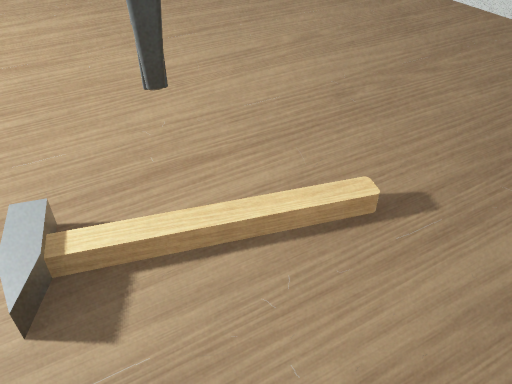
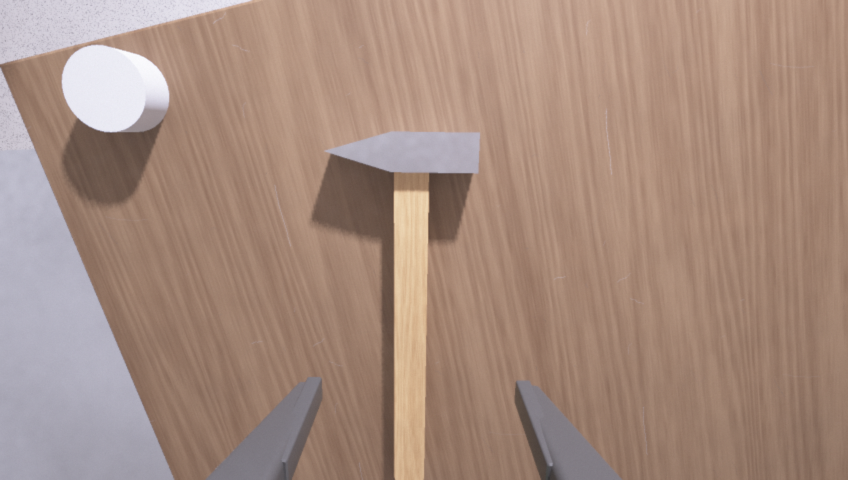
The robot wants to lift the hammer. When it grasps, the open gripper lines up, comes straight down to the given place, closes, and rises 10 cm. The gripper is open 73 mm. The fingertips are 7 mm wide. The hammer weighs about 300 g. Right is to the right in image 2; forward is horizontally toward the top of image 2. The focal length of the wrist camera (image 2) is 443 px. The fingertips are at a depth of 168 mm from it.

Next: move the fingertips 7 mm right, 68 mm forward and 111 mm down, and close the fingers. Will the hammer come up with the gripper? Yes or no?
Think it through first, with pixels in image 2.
Open fingertips: [370, 178] and [494, 180]
Their height above the table: 10 mm
Way in: clear.
The fingers overlap it by 6 mm from their tips.
Width at the pads: 19 mm
Once gripped, the pads press on it head-on.
Weight: about 300 g
Center of mass: [416, 179], 2 mm horizontally from the middle of where it's gripped
The pads can hold that.
Answer: Yes

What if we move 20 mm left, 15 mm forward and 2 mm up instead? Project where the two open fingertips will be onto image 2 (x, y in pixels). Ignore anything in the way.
[263, 354] and [462, 357]

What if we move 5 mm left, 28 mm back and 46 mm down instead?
[336, 386] and [483, 388]

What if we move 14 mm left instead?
[285, 388] and [478, 391]

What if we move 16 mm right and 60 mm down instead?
[378, 322] and [521, 325]

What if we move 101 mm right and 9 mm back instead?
[587, 408] and [776, 411]

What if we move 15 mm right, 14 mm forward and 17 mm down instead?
[366, 333] and [544, 336]

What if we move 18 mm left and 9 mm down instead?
[283, 375] and [466, 378]
